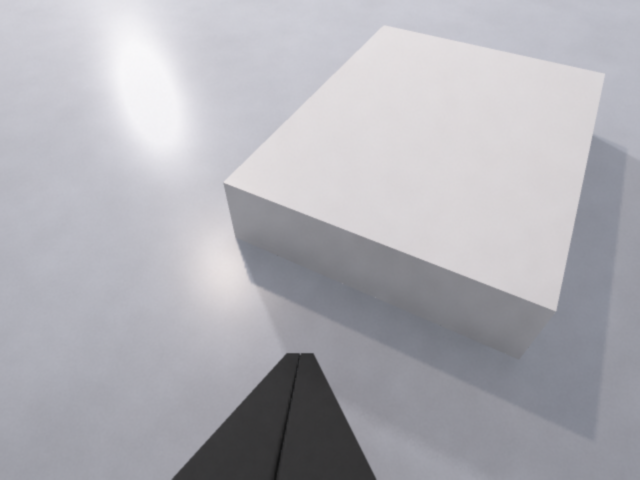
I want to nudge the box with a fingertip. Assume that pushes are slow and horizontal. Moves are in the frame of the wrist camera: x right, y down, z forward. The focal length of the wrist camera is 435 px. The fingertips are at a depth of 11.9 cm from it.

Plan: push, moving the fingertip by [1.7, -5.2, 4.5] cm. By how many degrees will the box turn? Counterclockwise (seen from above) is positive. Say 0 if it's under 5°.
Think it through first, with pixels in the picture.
The push goes from [300, 377] to [351, 202].
In the picture, it goes mostly up.
The center of mass is at [434, 149].
The push's line passes left of the center of mass.
Pushing up, left of the center of mass, turns it clockwise.
Answer: -8

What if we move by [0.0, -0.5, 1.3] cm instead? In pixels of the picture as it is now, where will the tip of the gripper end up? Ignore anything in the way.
[302, 348]
